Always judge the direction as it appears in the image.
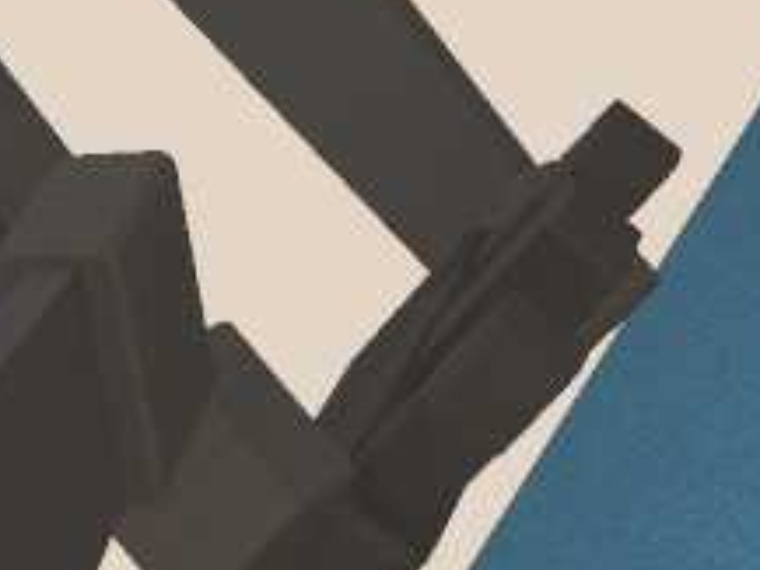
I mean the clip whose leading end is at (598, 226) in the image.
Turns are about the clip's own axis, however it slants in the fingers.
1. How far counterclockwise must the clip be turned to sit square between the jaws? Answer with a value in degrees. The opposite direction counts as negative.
-19
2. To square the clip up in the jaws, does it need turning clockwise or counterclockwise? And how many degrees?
clockwise, 19°
